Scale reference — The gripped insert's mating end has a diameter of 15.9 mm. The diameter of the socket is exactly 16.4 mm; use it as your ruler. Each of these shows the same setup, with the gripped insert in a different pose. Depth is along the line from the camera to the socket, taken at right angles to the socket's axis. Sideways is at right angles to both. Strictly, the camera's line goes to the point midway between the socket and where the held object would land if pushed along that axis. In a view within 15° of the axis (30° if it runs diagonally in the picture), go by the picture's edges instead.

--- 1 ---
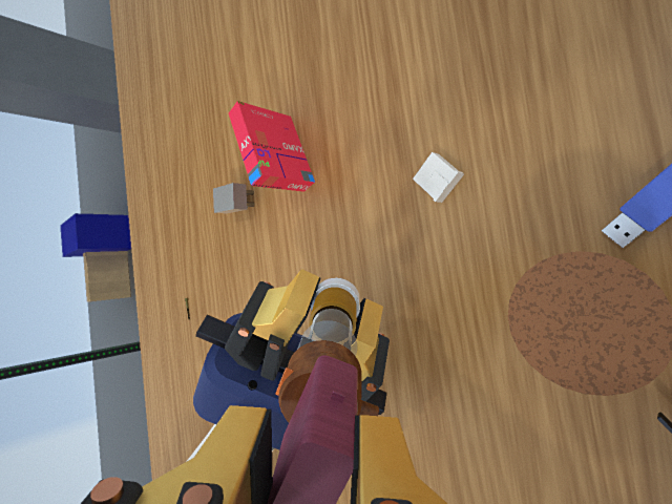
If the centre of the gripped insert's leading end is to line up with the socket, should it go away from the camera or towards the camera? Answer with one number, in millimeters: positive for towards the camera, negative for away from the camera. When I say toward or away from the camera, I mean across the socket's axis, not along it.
0
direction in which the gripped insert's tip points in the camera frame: [0.07, -0.29, 0.96]

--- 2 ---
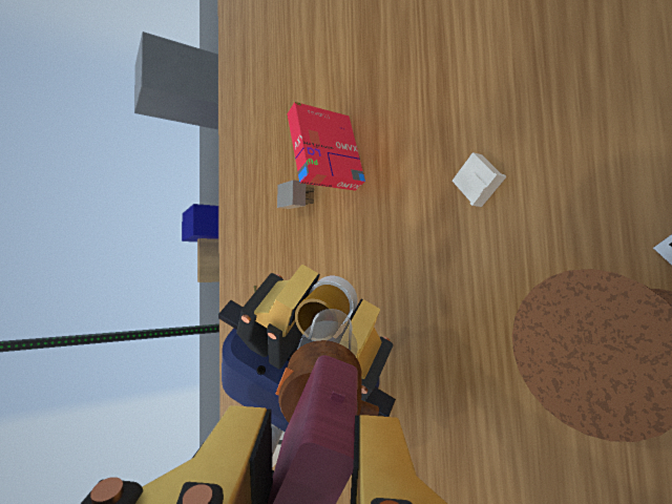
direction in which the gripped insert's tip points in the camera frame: [0.07, -0.29, 0.96]

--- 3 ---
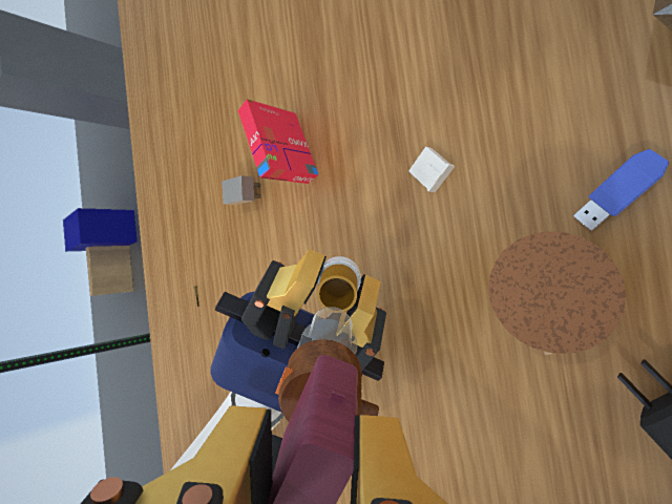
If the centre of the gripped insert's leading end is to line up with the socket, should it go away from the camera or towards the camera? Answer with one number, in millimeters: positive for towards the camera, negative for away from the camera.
0
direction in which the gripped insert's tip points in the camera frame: [0.07, -0.30, 0.95]

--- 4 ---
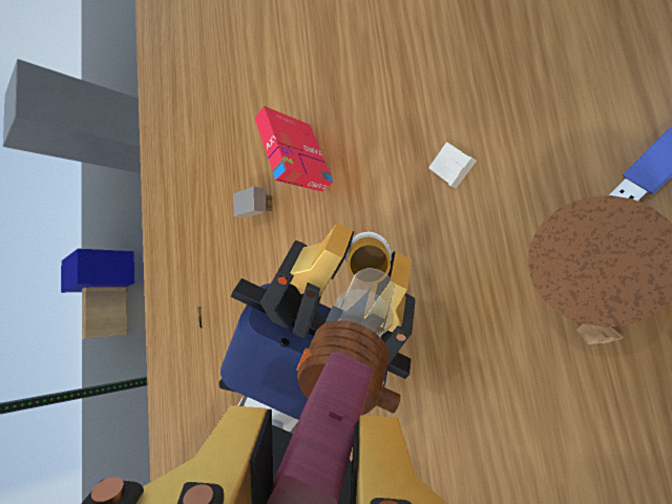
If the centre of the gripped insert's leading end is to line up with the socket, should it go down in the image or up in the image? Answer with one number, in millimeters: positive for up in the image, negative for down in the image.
2
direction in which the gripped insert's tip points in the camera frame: [0.29, -0.55, 0.78]
